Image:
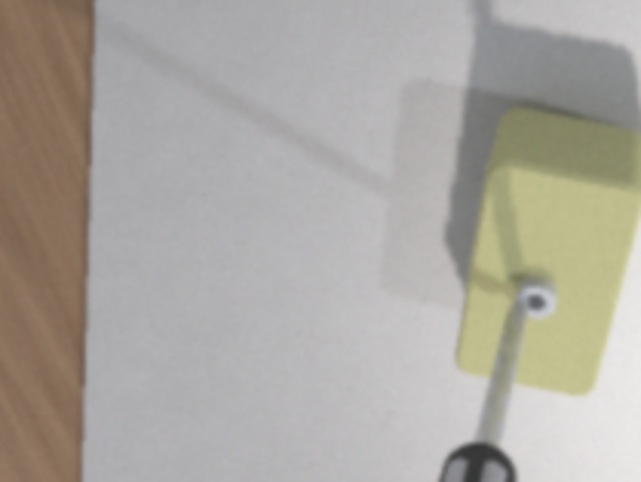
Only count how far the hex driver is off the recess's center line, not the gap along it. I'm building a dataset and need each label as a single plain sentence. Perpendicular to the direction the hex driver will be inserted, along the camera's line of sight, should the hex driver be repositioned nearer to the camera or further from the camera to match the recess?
It should be repositioned nearer to the camera.

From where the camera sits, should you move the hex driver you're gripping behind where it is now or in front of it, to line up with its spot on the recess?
In front

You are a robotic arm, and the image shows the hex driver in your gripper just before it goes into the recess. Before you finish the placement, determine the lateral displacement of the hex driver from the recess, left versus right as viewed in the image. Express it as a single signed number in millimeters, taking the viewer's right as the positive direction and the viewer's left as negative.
-3 mm

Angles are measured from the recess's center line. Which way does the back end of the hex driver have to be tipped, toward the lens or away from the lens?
Away from the lens

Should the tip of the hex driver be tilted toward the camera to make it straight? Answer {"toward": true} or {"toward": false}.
{"toward": true}

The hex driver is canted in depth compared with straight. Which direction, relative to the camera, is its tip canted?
Away from the camera
